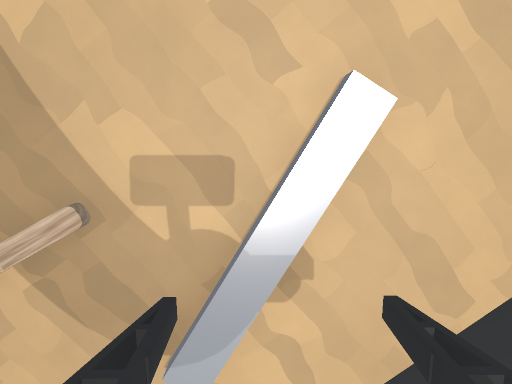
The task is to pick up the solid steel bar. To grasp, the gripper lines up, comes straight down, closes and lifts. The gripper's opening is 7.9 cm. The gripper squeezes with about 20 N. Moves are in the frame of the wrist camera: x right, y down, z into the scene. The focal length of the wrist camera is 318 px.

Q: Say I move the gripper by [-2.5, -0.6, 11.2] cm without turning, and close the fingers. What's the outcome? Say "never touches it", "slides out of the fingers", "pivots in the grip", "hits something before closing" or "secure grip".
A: hits something before closing

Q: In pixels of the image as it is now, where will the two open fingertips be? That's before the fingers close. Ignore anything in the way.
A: [181, 243] and [288, 243]

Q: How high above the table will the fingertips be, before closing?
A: 0.6 cm
